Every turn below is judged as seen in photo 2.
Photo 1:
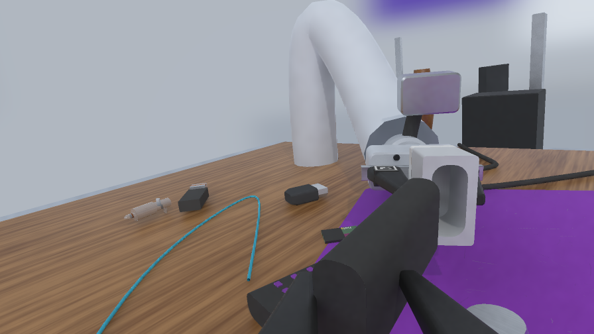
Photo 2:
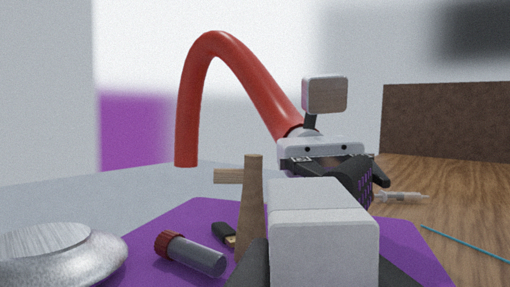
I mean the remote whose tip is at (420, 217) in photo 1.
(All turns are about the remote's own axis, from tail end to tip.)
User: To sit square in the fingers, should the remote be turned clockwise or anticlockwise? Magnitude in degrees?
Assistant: Anticlockwise, 2°
